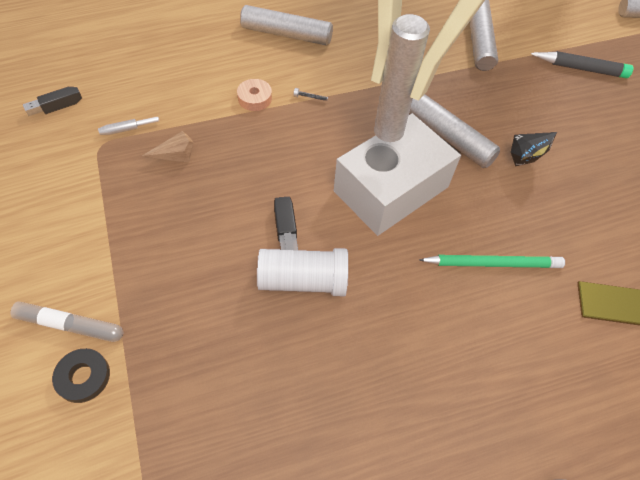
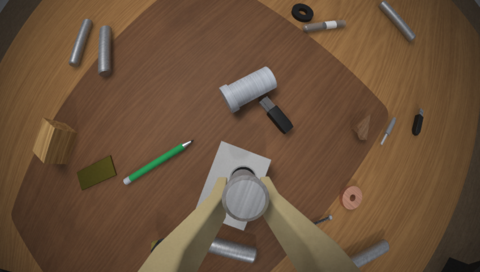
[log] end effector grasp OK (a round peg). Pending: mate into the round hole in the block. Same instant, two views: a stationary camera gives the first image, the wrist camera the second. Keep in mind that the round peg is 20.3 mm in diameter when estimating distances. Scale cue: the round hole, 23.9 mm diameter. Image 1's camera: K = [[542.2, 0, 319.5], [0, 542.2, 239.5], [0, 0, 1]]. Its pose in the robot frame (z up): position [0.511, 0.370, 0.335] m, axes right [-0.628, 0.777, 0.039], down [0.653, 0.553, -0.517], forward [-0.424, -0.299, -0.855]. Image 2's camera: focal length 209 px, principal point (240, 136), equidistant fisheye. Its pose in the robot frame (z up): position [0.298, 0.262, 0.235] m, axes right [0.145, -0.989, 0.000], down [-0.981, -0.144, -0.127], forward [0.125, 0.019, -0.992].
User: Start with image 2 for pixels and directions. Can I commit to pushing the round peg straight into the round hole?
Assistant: Yes. It's lined up and straight, so guide it straight in.
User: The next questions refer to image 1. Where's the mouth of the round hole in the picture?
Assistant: (382, 157)
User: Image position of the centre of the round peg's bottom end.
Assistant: (388, 132)
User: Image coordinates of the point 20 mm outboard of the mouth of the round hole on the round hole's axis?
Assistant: (386, 138)
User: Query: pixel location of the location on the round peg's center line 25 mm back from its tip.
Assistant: (394, 105)
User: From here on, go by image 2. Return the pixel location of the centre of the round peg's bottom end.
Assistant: (242, 181)
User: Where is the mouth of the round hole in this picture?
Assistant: (243, 179)
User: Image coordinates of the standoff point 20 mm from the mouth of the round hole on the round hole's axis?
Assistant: (243, 181)
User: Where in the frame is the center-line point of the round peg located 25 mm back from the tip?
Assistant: (243, 184)
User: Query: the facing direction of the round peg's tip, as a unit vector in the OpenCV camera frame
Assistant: [0.00, 0.13, 0.99]
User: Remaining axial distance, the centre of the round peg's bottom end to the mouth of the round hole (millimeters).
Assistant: 26 mm
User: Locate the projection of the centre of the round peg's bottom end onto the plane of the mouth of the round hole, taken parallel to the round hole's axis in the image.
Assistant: (242, 179)
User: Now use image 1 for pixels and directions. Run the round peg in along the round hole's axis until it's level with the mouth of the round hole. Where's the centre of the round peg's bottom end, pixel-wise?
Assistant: (383, 158)
